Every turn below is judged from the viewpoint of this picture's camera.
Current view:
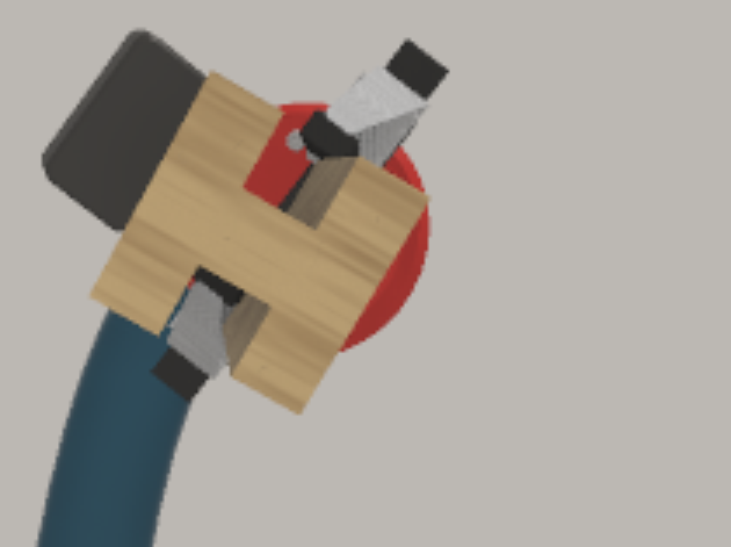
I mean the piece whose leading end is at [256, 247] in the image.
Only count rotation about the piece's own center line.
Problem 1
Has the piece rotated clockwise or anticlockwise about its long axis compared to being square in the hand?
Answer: anticlockwise
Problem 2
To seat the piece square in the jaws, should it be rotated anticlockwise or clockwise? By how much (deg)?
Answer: 8° clockwise
